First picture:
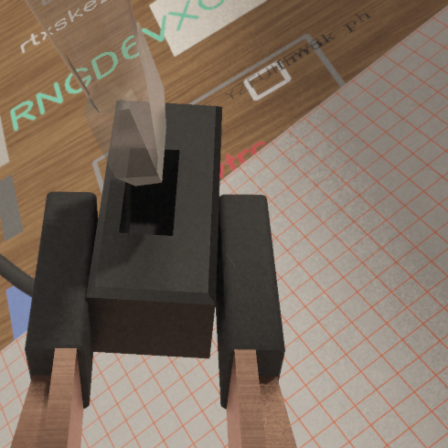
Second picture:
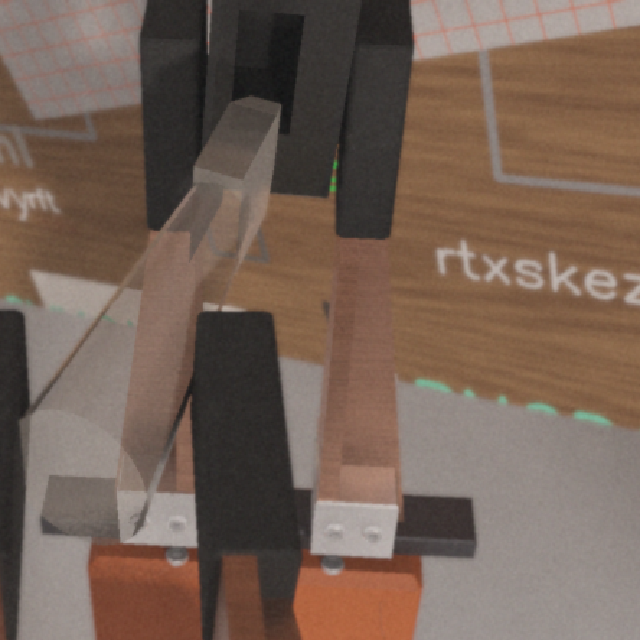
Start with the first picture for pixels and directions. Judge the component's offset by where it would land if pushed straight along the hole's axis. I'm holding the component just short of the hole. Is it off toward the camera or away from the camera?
It's off toward the camera.

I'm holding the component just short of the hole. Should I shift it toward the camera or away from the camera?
I should shift it away from the camera.

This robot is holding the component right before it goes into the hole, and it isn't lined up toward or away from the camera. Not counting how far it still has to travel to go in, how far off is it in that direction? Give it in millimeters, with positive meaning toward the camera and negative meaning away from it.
+2.5 mm

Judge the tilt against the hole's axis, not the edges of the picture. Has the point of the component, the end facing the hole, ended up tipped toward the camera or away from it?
Away from it

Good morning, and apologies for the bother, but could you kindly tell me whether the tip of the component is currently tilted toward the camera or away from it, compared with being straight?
Away

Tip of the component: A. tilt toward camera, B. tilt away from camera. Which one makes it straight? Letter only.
A

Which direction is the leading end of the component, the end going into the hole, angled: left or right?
right

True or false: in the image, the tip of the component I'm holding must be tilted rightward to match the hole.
False
